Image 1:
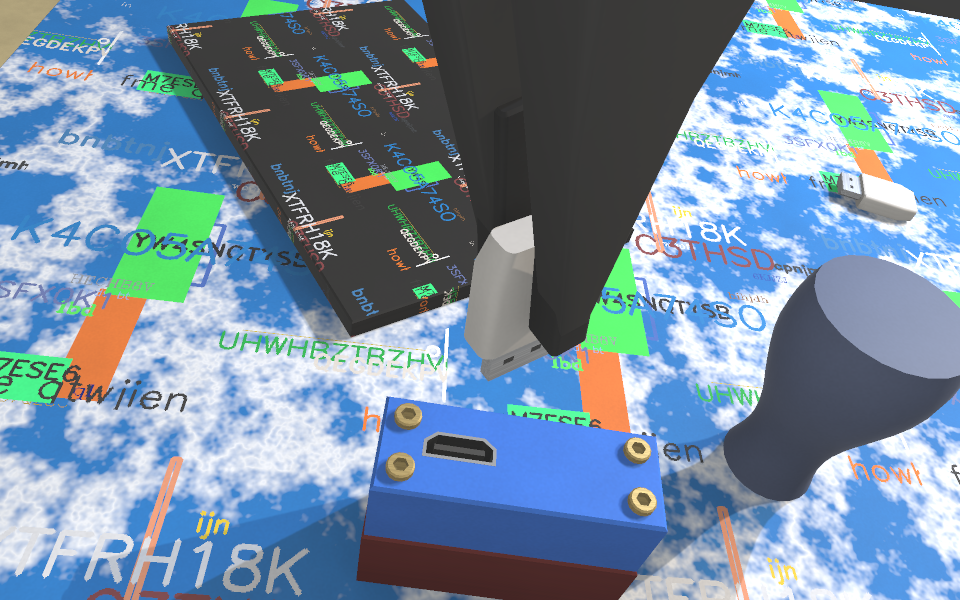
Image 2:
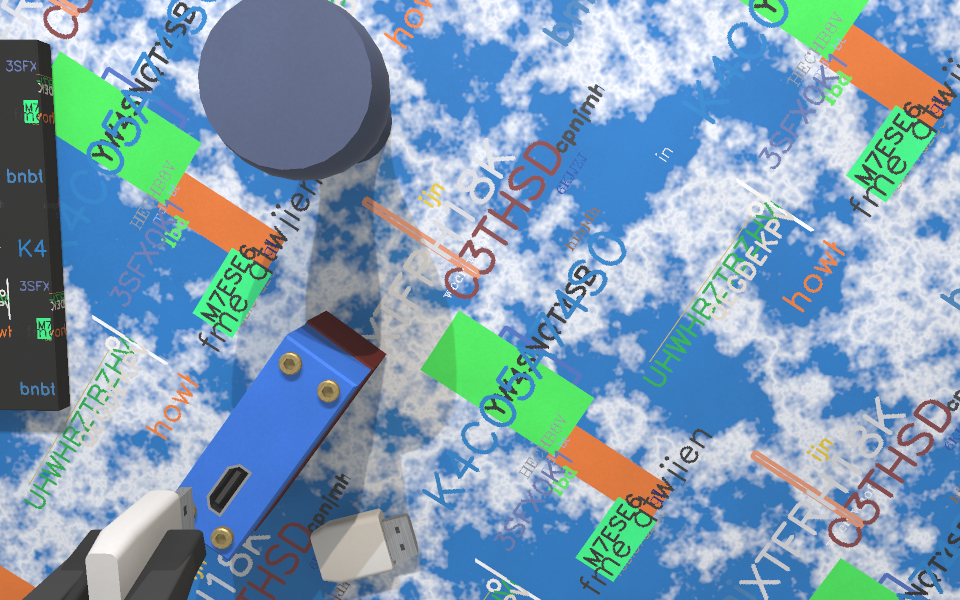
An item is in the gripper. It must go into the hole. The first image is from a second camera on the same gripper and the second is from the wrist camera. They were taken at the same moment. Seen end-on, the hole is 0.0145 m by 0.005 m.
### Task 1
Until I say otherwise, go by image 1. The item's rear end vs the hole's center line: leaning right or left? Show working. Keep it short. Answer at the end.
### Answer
Leading end at (512, 359)
20 mm back along its center line: (528, 286)
If it were straight, that would be at (535, 287)
The difference has a component of 7.0 px left
At about 5.92 px/mm, that's 7.0 / 5.92 = 1.2 mm
Its rear end leans asin(1.2 / 20) = 3° that way, so its leading end points right
So: Left
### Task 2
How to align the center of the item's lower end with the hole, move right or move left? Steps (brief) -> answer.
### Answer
Leading end at (512, 359), hole at (460, 447)
Gap along the axis ≈ 30.4 mm
Pushed straight in, it lands at (484, 445)
Its miss has a component of 22.7 px right
Scale that way ≈ 4.6 px/mm
Offset = 22.7 / 4.6 = 4.9 mm
So: Left
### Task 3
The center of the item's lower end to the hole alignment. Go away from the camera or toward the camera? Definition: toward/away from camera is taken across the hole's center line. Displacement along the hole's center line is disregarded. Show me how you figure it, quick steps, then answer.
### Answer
Image 1: leading end at (512, 359), hole at (460, 447)
Image 2: leading end at (185, 514), hole at (226, 488)
Let g be the gap along the axis, d the offset away from image 1's camera, and s the offset to the right in image 1
s ≈ 4.9 mm
In image 1 it looks 18.3 mm out along the axis: 0.54 g + 0.84 d - 0.02 s = 18.3
In image 2 it looks -2.4 mm across the axis (down is positive): -1.0 d + 0.02 s = -2.4
Solving: g = 30.2 mm, d = 2.5 mm
So: Toward
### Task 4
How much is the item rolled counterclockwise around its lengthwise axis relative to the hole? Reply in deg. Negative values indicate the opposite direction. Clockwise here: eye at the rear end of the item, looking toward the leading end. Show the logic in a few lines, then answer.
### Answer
Across its leading end, its midline runs from (481, 373) to (542, 346)
Matched to the hole, that would run from (475, 355) to (549, 364)
So it's rolled about 36° counterclockwise
So: +36
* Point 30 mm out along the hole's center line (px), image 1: (483, 363)
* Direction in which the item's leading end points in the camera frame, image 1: [-0.11, 0.68, 0.73]
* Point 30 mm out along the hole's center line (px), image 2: (179, 535)
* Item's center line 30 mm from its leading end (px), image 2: (114, 584)
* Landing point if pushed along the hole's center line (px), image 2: (232, 470)
